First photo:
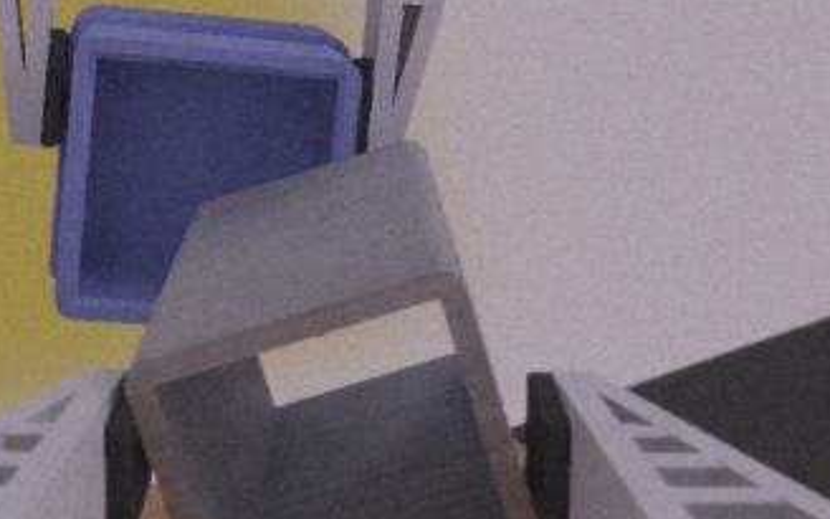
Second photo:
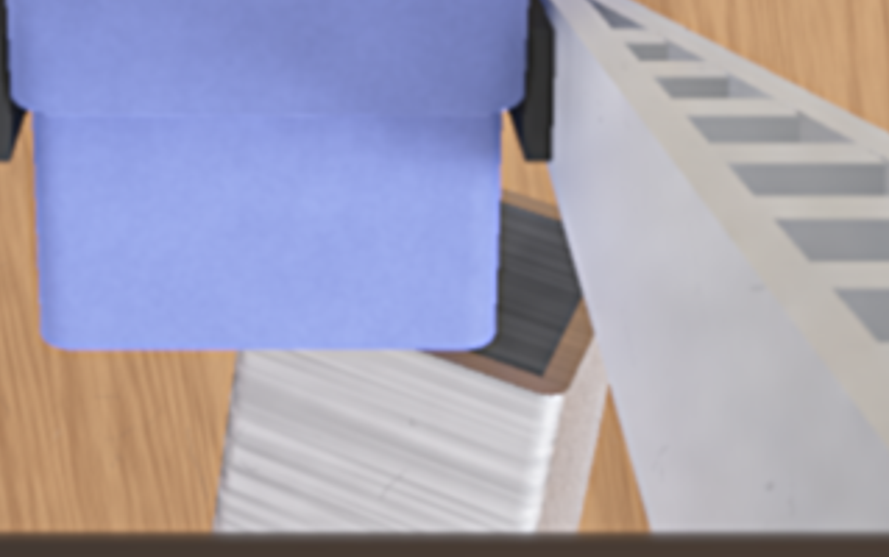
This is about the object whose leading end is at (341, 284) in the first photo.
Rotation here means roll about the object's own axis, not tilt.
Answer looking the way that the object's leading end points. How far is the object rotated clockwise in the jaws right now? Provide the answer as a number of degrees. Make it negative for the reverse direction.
-18
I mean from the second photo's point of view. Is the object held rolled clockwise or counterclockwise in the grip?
clockwise
